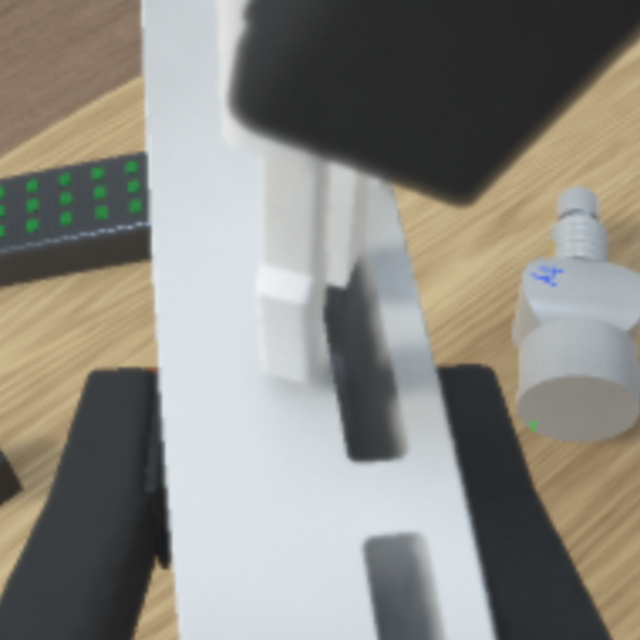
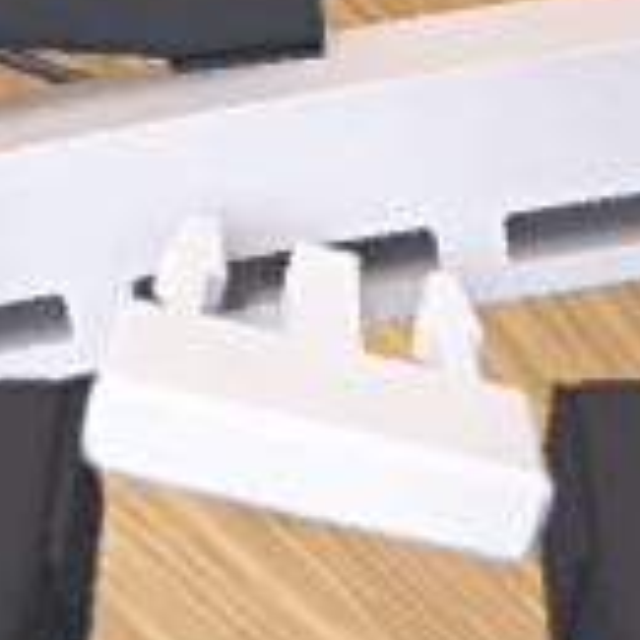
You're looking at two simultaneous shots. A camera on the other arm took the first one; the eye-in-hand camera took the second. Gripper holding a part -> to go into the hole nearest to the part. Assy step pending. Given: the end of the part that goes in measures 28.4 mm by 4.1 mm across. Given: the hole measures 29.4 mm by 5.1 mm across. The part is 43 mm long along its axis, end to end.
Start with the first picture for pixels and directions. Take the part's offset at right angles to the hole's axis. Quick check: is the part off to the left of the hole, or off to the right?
It's off to the left.

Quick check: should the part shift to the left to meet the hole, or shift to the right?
It should shift to the right.

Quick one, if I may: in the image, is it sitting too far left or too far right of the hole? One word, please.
left

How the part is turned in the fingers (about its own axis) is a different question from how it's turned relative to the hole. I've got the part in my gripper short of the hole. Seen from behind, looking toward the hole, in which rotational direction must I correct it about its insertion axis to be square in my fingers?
Counter-clockwise

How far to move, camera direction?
3 mm toward the camera.

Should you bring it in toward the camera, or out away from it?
In toward the camera

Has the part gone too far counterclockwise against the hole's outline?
No

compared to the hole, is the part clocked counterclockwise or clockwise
clockwise
